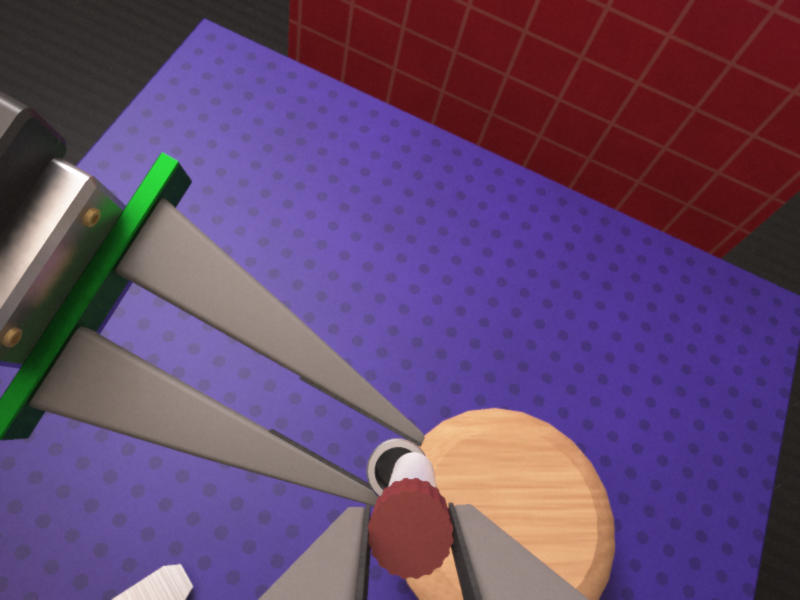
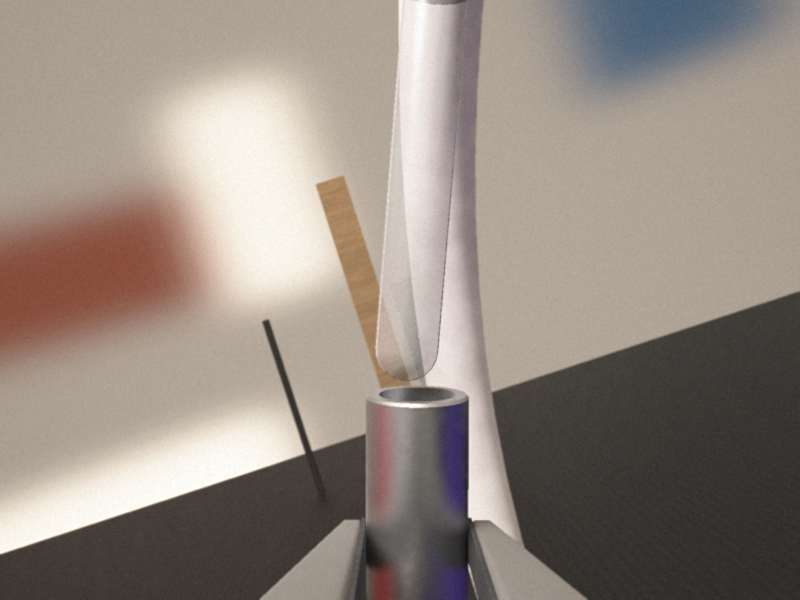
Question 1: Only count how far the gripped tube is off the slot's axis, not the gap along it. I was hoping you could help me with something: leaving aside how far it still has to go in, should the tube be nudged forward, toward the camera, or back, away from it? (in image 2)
forward
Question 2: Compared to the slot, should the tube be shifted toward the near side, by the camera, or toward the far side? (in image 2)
Toward the near side, 3 mm.
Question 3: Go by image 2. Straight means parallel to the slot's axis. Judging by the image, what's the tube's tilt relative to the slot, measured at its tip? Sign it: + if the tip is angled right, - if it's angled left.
-5°
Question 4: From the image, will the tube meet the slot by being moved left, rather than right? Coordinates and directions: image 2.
No
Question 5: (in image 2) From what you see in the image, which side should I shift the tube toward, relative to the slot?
The right
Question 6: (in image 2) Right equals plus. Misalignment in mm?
-2 mm
